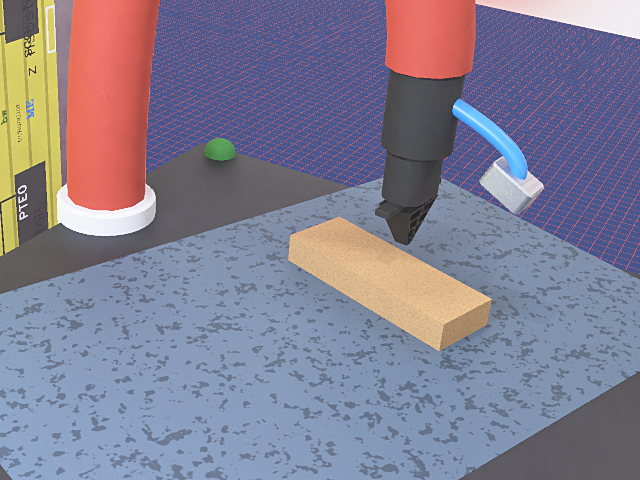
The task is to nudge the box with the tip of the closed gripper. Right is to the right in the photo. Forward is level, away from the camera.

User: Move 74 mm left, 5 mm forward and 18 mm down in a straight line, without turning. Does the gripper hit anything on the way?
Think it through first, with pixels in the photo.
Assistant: Path of the gripper's tip: (402, 242) to (317, 250)
Height above the table: 24 mm to 7 mm
After 10 mm, a finger hits the box at (382, 239).
Answer: Yes.
